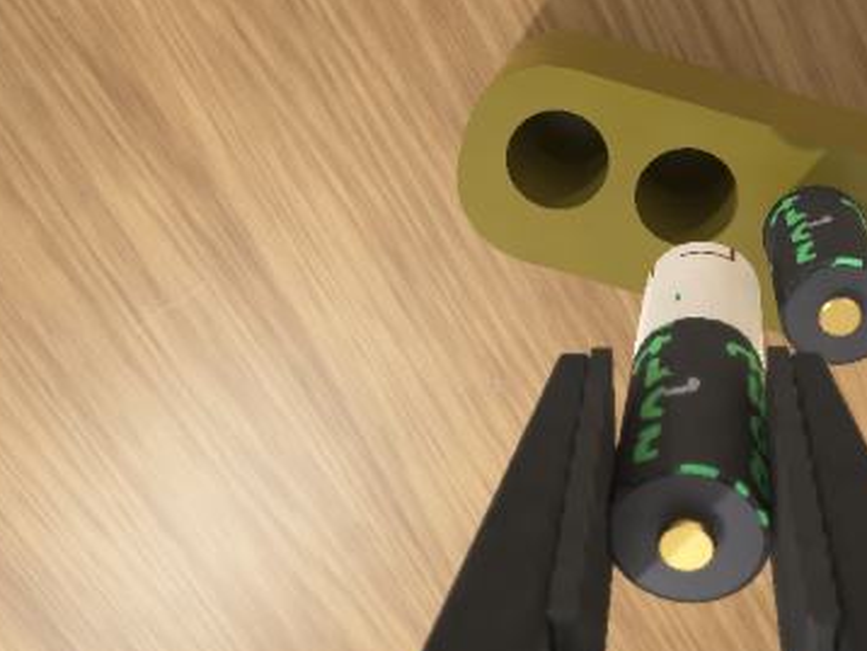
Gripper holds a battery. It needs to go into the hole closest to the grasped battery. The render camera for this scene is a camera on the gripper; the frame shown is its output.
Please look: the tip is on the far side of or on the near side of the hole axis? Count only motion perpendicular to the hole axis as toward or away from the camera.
Far side

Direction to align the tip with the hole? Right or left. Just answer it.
Left

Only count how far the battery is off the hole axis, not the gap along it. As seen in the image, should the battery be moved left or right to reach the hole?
Left

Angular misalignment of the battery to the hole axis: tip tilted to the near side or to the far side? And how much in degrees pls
Near side, 1°

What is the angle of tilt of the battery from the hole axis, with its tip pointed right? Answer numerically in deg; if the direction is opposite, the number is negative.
3

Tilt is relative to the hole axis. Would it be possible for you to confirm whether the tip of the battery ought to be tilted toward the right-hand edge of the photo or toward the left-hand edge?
It ought to be tilted toward the left-hand edge.

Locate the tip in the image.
(702, 292)

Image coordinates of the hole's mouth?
(686, 197)

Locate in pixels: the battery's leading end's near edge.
(701, 239)

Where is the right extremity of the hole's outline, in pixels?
(738, 196)

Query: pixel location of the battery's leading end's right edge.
(759, 291)

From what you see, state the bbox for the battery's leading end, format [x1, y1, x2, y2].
[646, 239, 759, 342]

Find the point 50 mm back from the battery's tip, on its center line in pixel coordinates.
(686, 538)

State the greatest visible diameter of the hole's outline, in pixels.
104 px

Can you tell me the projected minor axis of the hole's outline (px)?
97 px

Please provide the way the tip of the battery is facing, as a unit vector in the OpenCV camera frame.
[0.12, -0.38, 0.92]

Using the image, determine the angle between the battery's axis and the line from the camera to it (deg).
25°

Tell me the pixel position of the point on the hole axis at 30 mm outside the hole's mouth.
(687, 281)

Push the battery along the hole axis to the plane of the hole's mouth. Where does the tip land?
(700, 233)
